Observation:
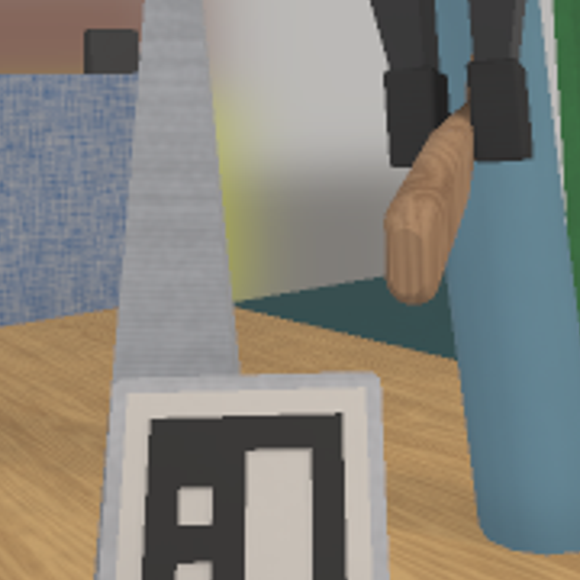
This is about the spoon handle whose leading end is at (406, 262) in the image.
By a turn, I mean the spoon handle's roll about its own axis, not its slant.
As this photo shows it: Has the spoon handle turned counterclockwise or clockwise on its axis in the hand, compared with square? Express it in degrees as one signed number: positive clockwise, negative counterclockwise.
6
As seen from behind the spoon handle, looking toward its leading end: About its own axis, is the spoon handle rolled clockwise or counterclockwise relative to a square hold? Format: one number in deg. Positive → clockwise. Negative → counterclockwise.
-6
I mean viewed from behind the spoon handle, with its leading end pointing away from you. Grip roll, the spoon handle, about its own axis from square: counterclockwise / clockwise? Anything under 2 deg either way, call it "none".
counterclockwise
